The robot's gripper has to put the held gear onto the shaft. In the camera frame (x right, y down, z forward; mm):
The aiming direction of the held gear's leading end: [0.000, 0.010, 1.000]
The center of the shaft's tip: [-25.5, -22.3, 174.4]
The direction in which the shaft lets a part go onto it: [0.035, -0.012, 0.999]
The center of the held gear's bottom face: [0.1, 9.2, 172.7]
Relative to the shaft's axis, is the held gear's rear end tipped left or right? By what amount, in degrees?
right, 2°
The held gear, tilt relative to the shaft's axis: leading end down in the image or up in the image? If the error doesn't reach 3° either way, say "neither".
neither
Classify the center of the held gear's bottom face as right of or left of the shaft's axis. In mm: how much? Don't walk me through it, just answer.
right, 26 mm
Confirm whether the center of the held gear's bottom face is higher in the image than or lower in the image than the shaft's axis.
lower
